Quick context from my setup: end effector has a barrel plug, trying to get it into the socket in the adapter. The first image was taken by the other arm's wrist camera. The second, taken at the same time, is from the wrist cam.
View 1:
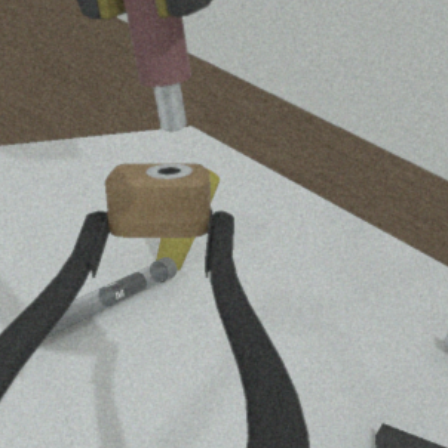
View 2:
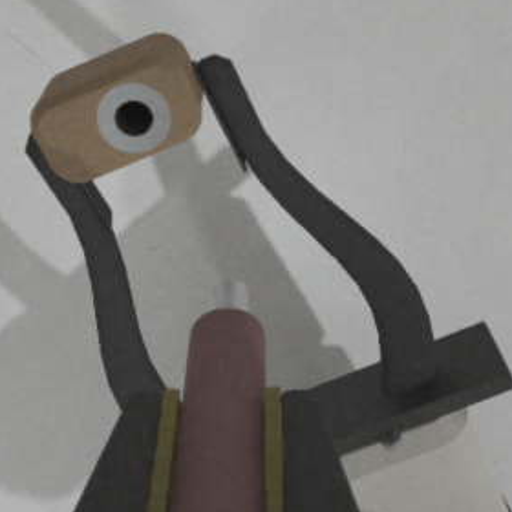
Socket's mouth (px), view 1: [169, 171]
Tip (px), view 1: [174, 128]
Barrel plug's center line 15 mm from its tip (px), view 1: [162, 59]
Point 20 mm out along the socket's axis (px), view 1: [164, 96]
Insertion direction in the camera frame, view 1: [0.00, 0.92, 0.40]
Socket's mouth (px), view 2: [134, 118]
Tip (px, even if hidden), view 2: [230, 290]
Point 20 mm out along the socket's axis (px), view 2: [122, 165]
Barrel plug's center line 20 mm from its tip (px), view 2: [225, 383]
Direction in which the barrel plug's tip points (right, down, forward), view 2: [-0.01, -0.47, 0.88]
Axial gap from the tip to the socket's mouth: 18.5 mm
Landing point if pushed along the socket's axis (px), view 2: [227, 234]
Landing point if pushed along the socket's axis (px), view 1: [178, 207]
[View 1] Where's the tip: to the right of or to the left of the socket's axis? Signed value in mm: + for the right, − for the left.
1.7
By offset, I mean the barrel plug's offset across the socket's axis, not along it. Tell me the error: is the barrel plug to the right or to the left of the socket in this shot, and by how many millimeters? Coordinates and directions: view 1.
To the right, 1.7 millimeters
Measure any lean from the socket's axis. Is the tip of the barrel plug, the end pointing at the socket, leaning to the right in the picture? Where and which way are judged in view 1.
Yes
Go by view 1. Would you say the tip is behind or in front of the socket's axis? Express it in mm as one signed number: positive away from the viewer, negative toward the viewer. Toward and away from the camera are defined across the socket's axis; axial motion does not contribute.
-26.1
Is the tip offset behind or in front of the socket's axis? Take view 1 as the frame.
In front
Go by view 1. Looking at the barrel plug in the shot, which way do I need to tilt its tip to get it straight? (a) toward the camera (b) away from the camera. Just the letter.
a
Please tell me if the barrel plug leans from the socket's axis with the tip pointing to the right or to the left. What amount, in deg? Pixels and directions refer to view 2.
3° right
